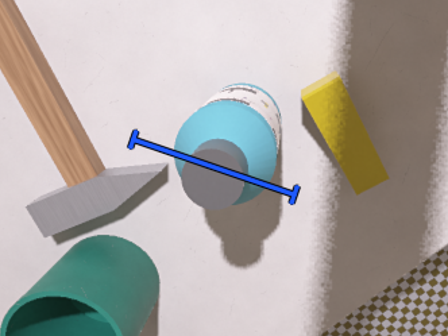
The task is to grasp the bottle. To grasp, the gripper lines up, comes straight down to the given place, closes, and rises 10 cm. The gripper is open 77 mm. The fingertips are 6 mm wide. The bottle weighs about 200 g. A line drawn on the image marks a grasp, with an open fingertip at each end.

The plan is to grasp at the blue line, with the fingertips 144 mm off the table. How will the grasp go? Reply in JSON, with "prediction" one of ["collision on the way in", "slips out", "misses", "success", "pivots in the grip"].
{"prediction": "success"}
